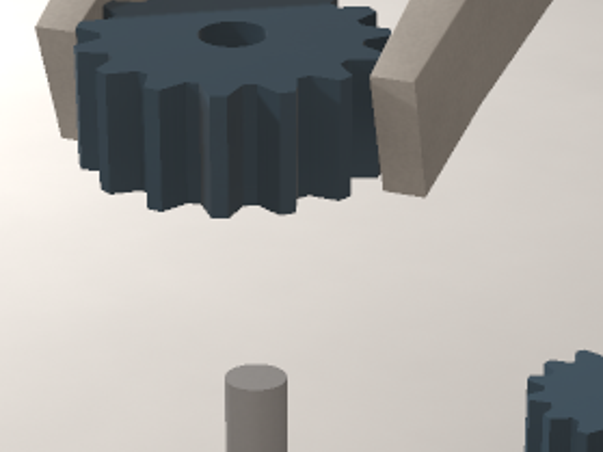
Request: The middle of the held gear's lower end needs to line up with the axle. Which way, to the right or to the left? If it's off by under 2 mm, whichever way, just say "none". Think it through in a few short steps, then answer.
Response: Bottom at (234, 150), axle at (256, 376)
Gap along the axis ≈ 40.7 mm
Pushed straight on, it lands at (236, 393)
Its miss has a component of 19.6 px to the left
Scale that way ≈ 6.27 px/mm
Offset = 19.6 / 6.27 = 3.1 mm
So: right

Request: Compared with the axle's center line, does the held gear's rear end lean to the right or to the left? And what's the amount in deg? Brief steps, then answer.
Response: Bottom at (234, 150)
10 mm back along its center line: (233, 89)
If it were straight, that would be at (233, 87)
The difference has a component of 0.0 px to the left
At about 6.65 px/mm, that's 0.0 / 6.65 = 0.0 mm
Its rear end leans asin(0.0 / 10) = 0° that way
So: 0°

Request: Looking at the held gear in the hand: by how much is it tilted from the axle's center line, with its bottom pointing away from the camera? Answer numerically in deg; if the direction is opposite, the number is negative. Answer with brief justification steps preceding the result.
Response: If it were straight, the held gear would be seen about 71° from end-on
It's seen about 66° from end-on
Its rear end leans 71 - 66 = 5° nearer to the camera, so its bottom points further from the camera
So: 5

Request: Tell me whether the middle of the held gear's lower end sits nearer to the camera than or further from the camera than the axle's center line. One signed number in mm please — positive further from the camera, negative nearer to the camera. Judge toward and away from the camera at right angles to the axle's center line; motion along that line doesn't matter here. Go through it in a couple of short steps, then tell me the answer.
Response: Bottom at (234, 150), axle at (256, 376)
Gap along the axis ≈ 40.7 mm
Pushed straight on, it lands at (236, 393)
Its miss has a component of 15.9 px nearer to the camera
Scale that way ≈ 2.67 px/mm
Offset = 15.9 / 2.67 = 6.0 mm
So: -6.0

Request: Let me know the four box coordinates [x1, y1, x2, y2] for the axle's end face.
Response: [224, 363, 287, 390]

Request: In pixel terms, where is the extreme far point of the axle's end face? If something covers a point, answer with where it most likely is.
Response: (255, 363)

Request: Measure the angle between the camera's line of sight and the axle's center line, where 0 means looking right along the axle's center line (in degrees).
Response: 65°

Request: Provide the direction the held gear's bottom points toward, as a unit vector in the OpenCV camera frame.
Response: [-0.01, 0.90, 0.43]

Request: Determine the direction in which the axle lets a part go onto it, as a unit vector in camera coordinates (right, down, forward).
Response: [0.00, 0.94, 0.35]

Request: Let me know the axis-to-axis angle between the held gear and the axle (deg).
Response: 5°
